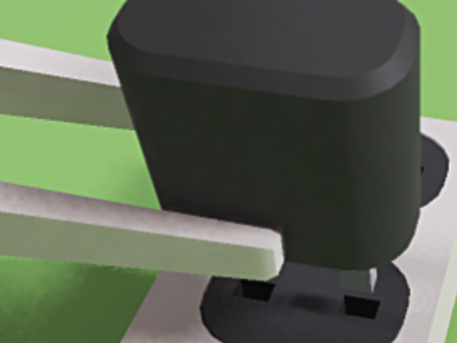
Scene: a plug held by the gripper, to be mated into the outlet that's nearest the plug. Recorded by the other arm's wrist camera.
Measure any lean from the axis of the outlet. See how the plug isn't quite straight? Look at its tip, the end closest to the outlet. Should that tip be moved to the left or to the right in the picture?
Left
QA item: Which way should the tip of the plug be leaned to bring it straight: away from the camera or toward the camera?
The tip should be leaned 6° toward the camera.
